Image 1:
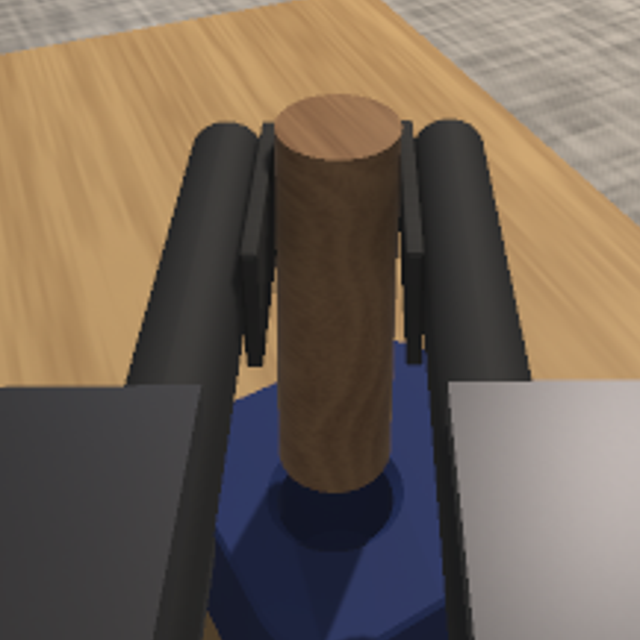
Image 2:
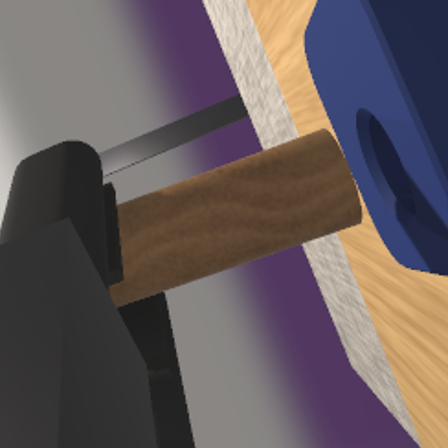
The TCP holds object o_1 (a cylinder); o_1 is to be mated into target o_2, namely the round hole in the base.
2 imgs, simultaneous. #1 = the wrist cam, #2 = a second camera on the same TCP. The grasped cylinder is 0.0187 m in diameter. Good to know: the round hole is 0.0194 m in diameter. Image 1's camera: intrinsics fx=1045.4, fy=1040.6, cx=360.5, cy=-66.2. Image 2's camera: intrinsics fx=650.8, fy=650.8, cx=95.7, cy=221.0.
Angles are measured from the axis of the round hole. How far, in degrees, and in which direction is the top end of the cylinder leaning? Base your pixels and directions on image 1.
2° to the right
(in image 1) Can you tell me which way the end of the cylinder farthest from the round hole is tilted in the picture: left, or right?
Right
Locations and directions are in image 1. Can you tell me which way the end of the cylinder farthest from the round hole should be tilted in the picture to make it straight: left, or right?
Left
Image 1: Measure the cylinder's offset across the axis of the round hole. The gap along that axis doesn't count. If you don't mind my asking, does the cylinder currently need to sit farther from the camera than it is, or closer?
closer
